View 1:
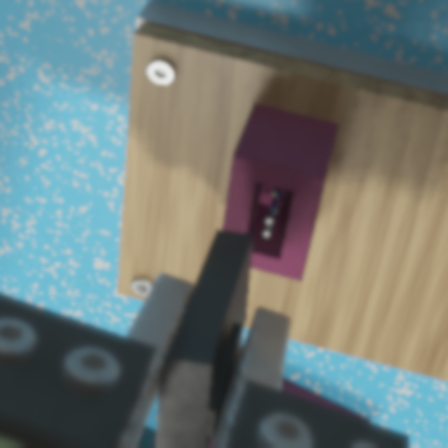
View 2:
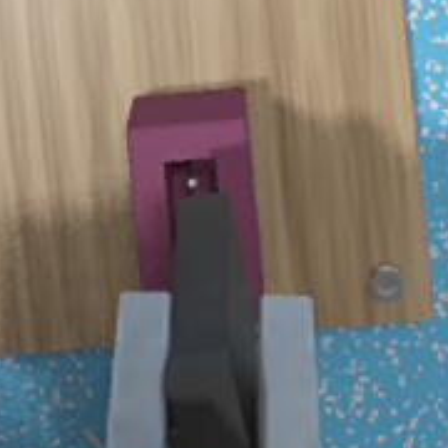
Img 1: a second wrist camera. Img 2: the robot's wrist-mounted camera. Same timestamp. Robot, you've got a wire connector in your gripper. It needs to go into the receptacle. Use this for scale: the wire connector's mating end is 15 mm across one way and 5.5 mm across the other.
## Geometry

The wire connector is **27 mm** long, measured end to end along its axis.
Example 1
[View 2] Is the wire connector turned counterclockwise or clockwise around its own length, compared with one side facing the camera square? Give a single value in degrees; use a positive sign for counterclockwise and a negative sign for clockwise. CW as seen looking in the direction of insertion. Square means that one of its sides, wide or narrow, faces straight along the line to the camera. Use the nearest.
12

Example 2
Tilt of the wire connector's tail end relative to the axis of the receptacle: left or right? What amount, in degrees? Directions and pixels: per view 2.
Right, 1°

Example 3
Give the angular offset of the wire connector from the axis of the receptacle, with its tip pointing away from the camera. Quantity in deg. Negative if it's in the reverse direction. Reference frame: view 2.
-13

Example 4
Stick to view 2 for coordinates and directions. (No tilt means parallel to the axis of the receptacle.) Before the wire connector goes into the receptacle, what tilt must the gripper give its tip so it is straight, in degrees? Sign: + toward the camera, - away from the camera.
-13°

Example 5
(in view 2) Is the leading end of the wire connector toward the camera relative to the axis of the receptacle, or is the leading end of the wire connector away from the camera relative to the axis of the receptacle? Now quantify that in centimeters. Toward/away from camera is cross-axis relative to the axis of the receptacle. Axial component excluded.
Toward, 0.1 cm

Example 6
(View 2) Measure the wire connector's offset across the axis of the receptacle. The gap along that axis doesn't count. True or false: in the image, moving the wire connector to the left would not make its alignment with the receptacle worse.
True

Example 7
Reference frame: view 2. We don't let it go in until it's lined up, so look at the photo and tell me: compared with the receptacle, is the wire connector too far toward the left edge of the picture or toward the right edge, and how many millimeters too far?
Toward the right edge, 3 mm

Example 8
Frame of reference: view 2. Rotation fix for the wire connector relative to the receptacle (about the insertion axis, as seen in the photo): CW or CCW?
CW

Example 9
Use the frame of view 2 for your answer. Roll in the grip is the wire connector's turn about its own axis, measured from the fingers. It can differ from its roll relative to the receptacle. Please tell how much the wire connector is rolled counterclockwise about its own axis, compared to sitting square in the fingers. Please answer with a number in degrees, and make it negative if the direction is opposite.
12
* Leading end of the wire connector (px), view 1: [232, 273]
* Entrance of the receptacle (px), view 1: [268, 222]
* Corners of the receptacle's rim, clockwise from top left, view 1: [255, 181], [294, 191], [280, 260], [243, 250]
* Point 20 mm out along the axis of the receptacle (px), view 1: [233, 332]
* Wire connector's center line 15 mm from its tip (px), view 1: [207, 347]
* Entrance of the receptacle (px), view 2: [195, 225]
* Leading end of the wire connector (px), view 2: [217, 251]
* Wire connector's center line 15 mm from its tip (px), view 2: [216, 351]
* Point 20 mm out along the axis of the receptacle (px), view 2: [190, 306]
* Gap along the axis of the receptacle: 1.0 cm
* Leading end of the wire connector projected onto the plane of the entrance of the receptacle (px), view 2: [218, 214]
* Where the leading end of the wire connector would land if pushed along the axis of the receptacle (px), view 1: [250, 222]

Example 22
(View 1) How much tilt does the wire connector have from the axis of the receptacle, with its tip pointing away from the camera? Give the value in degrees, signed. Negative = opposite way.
13
